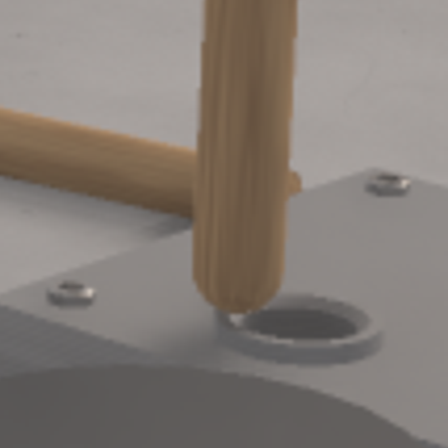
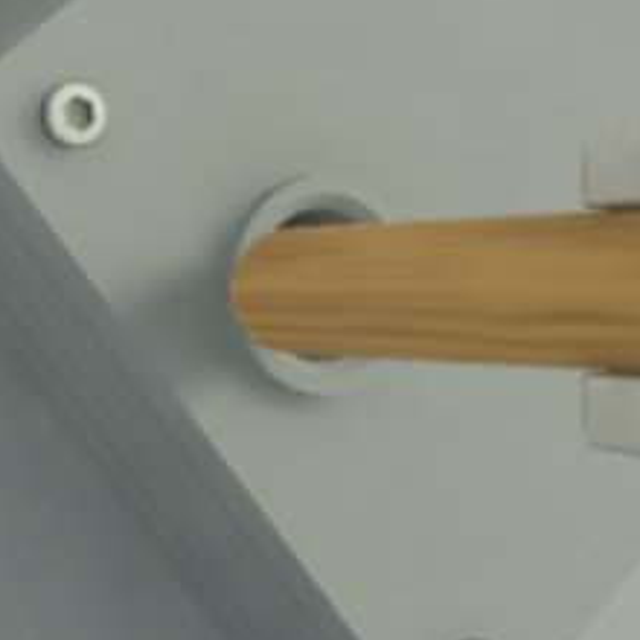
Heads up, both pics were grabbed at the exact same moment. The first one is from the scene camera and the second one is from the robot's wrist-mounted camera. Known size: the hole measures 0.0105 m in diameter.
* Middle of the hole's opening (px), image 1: (299, 317)
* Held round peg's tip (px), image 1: (235, 310)
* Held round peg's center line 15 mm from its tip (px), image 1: (243, 145)
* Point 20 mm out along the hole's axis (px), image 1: (310, 97)
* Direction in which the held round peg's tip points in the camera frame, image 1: [-0.02, 0.98, 0.21]
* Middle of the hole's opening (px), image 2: (329, 285)
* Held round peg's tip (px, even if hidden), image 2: (261, 290)
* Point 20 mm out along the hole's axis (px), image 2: (514, 284)
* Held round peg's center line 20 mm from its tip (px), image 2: (442, 290)
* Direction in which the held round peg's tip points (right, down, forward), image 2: [-0.54, 0.00, 0.84]
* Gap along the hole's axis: 1 mm
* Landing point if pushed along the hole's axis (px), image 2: (255, 290)
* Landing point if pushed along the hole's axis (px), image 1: (235, 319)
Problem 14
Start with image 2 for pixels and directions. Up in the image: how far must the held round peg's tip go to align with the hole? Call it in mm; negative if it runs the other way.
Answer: 0
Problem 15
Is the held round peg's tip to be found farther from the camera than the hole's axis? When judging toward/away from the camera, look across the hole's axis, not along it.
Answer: No
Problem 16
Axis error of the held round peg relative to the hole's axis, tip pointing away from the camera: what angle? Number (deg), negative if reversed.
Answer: 0
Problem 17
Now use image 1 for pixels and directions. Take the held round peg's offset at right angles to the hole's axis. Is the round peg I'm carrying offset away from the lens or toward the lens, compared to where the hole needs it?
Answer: It's offset toward the lens.
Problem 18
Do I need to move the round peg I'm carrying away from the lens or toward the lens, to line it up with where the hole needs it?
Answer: I need to move it away from the lens.
